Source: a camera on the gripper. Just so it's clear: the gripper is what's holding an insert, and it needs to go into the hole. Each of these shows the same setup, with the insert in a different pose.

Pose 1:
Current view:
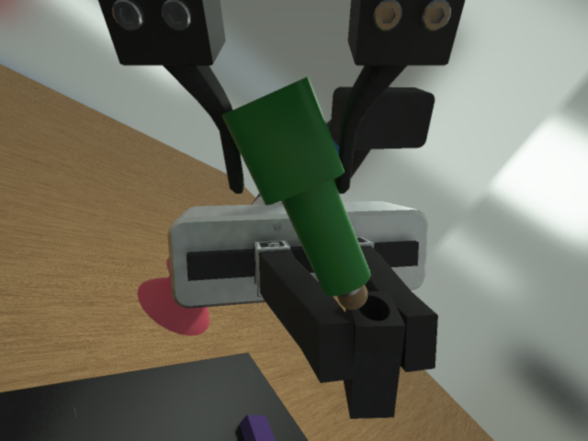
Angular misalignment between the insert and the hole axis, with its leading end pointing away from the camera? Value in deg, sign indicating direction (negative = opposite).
6

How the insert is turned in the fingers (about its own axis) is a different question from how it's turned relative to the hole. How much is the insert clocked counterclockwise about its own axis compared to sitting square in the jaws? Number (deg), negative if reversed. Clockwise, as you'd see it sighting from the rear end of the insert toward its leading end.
2

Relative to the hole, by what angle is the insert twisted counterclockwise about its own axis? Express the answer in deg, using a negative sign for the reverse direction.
0

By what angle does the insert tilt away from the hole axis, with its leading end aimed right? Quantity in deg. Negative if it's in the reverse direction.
22

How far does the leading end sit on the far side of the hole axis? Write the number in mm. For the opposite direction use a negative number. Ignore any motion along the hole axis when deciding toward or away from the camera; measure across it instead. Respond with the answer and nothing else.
-1.5

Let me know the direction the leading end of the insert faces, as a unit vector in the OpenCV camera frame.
[0.38, 0.86, 0.34]

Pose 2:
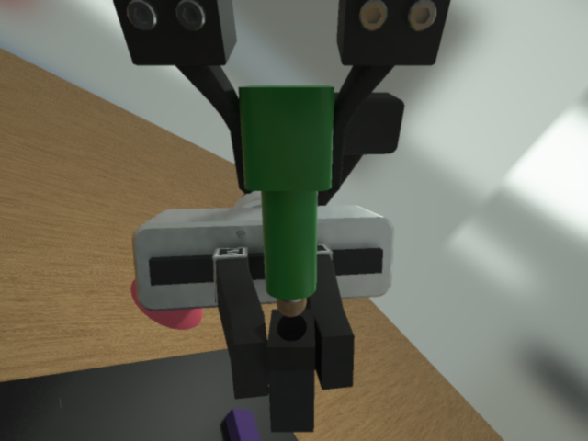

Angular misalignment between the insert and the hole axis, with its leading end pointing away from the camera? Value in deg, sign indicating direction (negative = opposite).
0

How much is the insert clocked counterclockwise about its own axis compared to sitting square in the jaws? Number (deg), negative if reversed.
0

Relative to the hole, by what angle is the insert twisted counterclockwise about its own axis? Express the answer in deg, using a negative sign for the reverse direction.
0

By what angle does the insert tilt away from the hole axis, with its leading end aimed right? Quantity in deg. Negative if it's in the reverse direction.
0

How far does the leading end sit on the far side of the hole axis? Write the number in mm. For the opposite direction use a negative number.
0.0

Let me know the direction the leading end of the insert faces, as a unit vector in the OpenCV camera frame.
[0.00, 0.93, 0.38]

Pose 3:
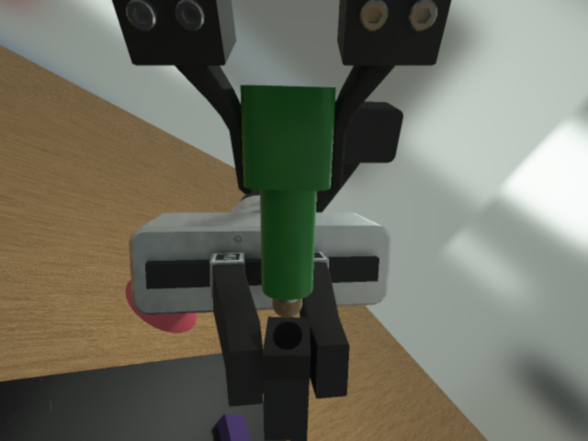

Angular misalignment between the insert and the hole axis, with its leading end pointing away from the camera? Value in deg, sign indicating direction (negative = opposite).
0

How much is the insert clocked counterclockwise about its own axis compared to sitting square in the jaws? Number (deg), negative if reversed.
0

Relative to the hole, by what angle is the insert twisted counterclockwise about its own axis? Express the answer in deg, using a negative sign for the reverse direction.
0

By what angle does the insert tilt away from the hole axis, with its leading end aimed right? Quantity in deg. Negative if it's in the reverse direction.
0

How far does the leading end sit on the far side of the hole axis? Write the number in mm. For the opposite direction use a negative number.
-0.1

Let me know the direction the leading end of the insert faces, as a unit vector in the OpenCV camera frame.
[-0.03, 0.93, 0.36]

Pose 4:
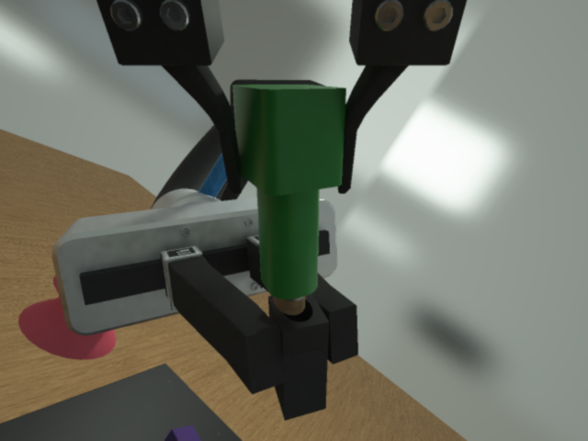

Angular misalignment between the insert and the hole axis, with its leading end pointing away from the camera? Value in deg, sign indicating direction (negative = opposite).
1

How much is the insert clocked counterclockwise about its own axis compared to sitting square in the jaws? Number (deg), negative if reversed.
26

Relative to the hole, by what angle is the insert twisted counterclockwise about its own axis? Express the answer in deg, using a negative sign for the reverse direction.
8

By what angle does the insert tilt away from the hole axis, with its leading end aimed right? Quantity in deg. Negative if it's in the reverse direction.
0

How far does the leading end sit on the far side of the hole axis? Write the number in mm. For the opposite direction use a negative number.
0.2

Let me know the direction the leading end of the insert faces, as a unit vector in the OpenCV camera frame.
[-0.01, 0.92, 0.40]
